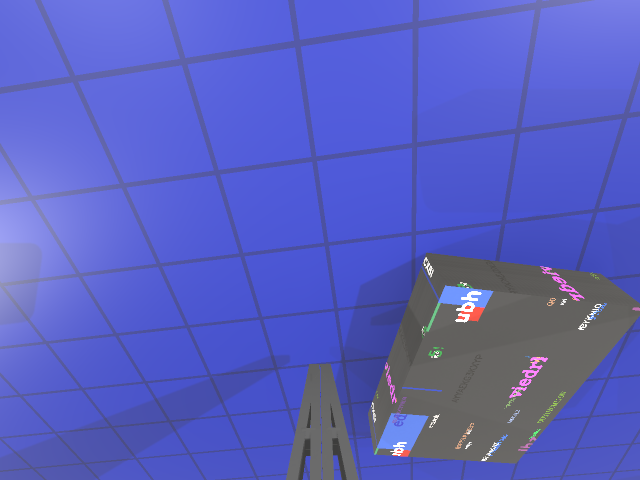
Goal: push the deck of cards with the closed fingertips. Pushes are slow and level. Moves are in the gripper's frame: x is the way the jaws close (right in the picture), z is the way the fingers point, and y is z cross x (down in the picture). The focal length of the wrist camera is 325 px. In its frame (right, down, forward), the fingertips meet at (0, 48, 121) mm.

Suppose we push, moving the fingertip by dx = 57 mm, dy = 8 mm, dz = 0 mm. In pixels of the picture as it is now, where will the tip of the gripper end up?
(467, 378)

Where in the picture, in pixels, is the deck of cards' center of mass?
(477, 372)

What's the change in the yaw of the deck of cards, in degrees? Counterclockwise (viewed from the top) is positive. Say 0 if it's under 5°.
0
